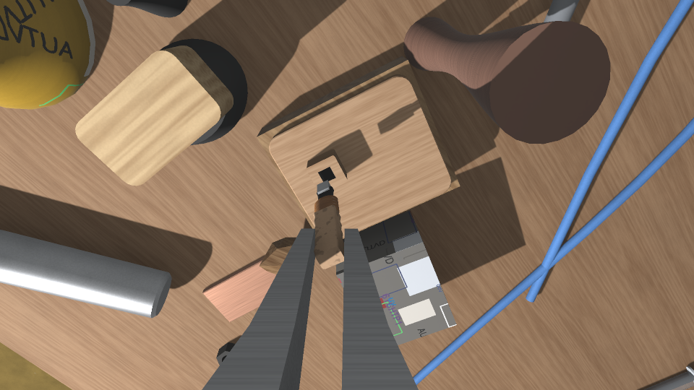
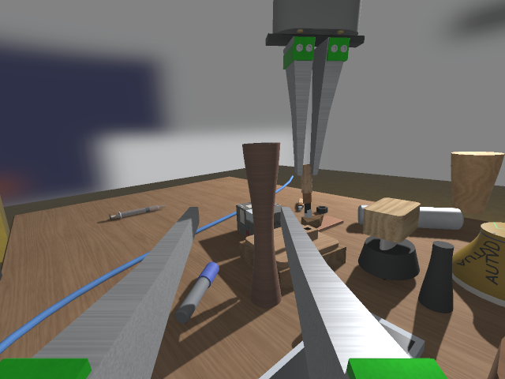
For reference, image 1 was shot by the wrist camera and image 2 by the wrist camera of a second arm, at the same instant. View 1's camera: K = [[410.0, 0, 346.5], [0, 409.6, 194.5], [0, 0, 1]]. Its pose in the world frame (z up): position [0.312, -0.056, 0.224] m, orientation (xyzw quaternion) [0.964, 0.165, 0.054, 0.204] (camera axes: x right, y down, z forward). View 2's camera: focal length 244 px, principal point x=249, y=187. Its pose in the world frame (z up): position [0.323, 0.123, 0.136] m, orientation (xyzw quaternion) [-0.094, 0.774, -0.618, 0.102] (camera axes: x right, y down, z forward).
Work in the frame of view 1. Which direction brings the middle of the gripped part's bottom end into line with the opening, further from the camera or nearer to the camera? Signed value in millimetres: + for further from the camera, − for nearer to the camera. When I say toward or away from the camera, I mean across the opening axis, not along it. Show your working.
View 1: tip at x=324, y=186, opening at x=327, y=175
View 2: tip at x=308, y=217, opening at x=307, y=228
Let g be the gap along the axis, d the offset away from view 1's camera, and s the offset to the right in view 1
s ≈ -0.9 mm
In view 1 it looks 5.5 mm out along the axis: 0.37 g + 0.93 d + 0.01 s = 5.5
In view 2 it looks 12.1 mm out along the axis: 0.93 g + 0.36 d - 0.1 s = 12.1
Solving: g = 12.6 mm, d = 0.9 mm
Answer: -0.9
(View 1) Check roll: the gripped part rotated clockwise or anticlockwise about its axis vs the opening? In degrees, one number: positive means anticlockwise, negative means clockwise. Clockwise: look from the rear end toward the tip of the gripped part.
-2
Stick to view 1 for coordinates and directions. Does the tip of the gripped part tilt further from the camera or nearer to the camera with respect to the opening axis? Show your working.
If it were straight, the gripped part would be seen about 23° from end-on
It's seen about 27° from end-on
Its rear end leans 27 - 23 = 4° further from the camera, so its tip points nearer to the camera
Answer: nearer
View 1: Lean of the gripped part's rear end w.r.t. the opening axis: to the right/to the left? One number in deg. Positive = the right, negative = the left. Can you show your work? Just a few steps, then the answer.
Tip at x=324, y=186
50 mm back along its center line: x=329, y=249
If it were straight, that would be at x=323, y=242
The difference has a component of 6.4 px to the right
At about 2.79 px/mm, that's 6.4 / 2.79 = 2.3 mm
Its rear end leans asin(2.3 / 50) = 3° that way, so its tip points to the left
Answer: 3
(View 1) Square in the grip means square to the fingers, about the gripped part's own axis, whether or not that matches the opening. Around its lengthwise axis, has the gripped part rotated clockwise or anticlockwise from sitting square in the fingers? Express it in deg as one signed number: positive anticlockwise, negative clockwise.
24
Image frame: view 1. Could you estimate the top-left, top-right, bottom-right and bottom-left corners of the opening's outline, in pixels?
x=318, y=172, x=329, y=166, x=335, y=177, x=324, y=183
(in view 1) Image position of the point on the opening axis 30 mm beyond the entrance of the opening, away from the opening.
x=326, y=200
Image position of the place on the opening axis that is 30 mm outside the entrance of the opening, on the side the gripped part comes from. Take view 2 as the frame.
x=307, y=201
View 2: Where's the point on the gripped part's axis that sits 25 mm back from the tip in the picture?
x=307, y=193
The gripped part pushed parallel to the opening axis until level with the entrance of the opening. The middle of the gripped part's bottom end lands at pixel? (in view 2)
x=308, y=228
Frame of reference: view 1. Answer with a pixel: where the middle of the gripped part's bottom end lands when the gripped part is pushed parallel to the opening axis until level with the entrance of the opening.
x=325, y=176
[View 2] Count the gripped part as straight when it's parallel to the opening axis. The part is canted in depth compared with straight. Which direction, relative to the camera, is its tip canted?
Toward the camera
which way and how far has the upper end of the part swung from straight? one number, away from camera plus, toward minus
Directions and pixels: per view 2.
+3°
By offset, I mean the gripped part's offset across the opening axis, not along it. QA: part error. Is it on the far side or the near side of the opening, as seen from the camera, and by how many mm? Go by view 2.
Far side, 1.2 mm
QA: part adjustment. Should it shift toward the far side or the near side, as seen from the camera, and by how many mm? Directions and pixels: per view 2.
Near side, 1.2 mm
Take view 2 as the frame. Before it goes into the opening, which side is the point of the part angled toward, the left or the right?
It's angled toward the right.
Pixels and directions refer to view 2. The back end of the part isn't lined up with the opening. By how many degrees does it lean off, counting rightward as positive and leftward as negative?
-3°
